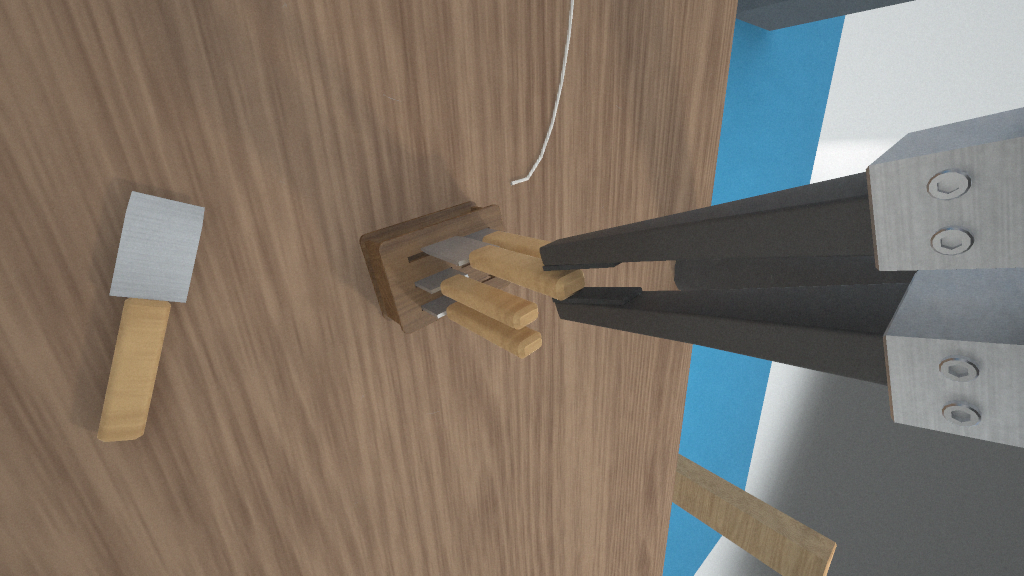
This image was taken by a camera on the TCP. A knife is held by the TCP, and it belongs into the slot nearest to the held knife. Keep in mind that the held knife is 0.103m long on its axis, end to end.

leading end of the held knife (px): (439, 242)
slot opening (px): (428, 252)
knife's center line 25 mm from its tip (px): (462, 250)
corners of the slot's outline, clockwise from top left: (407, 257), (446, 242), (448, 248), (409, 263)
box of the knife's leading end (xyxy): [420, 235, 456, 250]
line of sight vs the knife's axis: 28.2°

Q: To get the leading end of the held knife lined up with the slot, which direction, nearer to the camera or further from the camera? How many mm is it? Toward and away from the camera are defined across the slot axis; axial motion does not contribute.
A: 4.0 mm nearer

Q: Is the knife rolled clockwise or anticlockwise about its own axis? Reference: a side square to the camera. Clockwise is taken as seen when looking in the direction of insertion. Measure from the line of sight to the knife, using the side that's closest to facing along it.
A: anticlockwise

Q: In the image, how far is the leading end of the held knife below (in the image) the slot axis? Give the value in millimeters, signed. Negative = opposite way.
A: -6.9

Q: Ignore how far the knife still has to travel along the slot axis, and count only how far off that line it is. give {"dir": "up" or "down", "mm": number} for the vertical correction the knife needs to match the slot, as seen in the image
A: {"dir": "down", "mm": 6.9}

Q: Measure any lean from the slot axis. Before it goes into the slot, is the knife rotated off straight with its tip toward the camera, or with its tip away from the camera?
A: It's rotated with its tip away from the camera.

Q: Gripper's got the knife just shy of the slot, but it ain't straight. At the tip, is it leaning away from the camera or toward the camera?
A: Away
